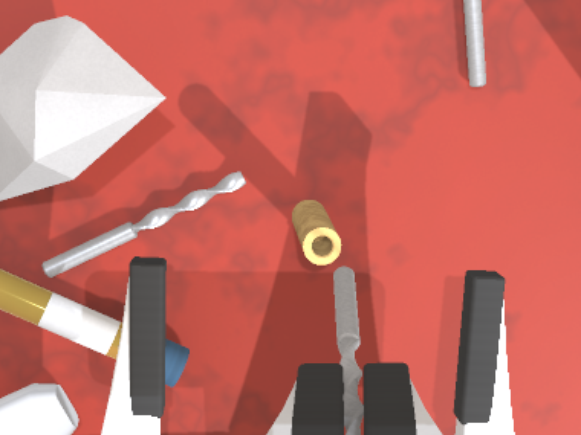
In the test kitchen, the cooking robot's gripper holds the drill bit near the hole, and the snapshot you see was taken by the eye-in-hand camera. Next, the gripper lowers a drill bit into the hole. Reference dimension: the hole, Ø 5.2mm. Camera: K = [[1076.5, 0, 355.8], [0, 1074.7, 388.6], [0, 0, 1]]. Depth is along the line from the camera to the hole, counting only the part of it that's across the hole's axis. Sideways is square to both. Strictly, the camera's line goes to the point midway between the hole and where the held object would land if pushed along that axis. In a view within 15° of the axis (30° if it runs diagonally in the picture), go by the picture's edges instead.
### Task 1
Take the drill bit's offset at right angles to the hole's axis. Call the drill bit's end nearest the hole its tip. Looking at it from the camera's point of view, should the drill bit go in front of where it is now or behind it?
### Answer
behind
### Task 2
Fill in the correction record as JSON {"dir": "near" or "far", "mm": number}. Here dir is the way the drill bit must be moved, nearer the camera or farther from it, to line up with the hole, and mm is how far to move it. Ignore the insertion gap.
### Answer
{"dir": "far", "mm": 3}
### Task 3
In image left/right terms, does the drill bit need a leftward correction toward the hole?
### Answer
Yes
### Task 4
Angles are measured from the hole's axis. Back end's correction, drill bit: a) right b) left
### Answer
a
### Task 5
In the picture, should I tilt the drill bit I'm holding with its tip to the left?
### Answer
Yes
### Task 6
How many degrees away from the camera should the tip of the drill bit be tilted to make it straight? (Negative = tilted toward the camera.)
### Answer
11°
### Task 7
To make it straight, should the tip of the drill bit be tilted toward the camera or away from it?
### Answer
The tip should be tilted 11° away from the camera.
